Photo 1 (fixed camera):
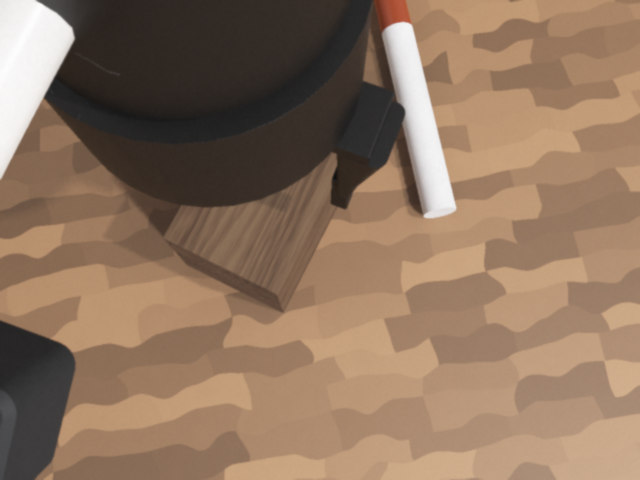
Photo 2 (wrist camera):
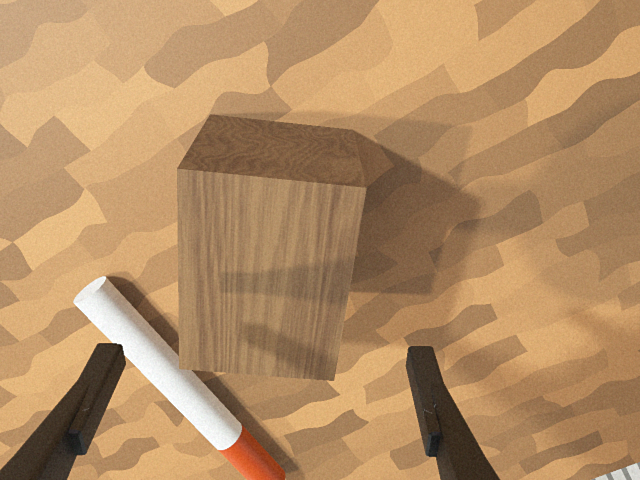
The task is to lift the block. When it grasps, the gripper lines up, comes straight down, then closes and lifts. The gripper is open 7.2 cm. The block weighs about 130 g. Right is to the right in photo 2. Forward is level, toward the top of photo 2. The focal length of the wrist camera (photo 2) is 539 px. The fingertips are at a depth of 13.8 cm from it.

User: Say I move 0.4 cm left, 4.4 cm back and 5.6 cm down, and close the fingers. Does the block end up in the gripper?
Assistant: No

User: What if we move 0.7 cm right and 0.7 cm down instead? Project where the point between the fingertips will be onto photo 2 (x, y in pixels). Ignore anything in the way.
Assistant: (295, 337)

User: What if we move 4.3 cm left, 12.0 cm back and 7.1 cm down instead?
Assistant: (199, 452)

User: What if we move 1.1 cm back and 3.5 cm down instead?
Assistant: (276, 310)

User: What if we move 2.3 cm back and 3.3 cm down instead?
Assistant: (277, 343)
